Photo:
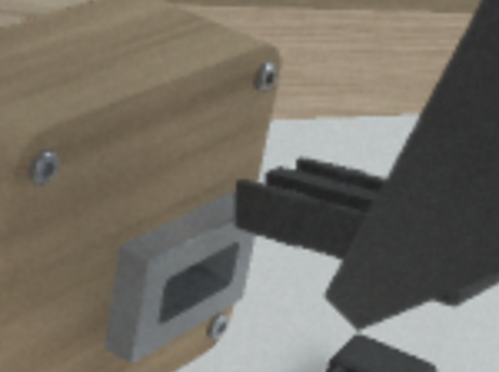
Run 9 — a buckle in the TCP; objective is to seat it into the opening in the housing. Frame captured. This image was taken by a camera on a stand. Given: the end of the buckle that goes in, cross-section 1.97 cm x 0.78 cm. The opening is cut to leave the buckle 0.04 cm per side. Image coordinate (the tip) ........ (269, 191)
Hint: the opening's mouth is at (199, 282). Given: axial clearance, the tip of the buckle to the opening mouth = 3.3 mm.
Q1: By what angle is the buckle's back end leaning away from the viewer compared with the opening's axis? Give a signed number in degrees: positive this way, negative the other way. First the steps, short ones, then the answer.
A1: If it were straight, the buckle would be seen about 64° from end-on
It's seen about 56° from end-on
Its back end leans 64 - 56 = 8° toward the viewer, so its tip points away from the viewer
Answer: -8
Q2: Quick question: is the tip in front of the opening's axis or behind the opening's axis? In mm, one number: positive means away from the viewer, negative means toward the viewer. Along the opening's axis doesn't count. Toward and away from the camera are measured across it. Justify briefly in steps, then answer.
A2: Tip at (269, 191), opening at (199, 282)
Gap along the axis ≈ 3.3 mm
Pushed straight in, it lands at (252, 183)
Its miss has a component of 3.9 px away from the viewer
Scale that way ≈ 2.8 px/mm
Offset = 3.9 / 2.8 = 1.4 mm
Answer: 1.4
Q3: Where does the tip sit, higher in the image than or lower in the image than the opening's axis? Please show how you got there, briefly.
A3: Tip at (269, 191), opening at (199, 282)
Gap along the axis ≈ 3.3 mm
Pushed straight in, it lands at (252, 183)
Its miss has a component of 111.8 px toward the top of the picture
Scale that way ≈ 6.23 px/mm
Offset = 111.8 / 6.23 = 17.9 mm
Answer: higher
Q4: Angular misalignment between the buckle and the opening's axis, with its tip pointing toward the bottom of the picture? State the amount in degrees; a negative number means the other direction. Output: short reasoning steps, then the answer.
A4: Tip at (269, 191)
10 mm back along its center line: (320, 205)
If it were straight, that would be at (321, 215)
The difference has a component of 8.1 px toward the top of the picture
At about 6.42 px/mm, that's 8.1 / 6.42 = 1.3 mm
Its back end leans asin(1.3 / 10) = 7° that way, so its tip points toward the bottom of the picture
Answer: 7
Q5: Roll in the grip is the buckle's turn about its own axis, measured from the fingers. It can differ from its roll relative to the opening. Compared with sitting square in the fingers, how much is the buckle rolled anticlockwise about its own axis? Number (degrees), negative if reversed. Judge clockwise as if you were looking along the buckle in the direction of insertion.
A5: -16
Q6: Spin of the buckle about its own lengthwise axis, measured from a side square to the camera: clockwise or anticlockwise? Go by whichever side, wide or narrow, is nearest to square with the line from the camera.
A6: anticlockwise
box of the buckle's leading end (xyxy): [233, 156, 303, 228]
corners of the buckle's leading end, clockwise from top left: (235, 180), (303, 156), (301, 201), (233, 228)
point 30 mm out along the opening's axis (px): (357, 363)
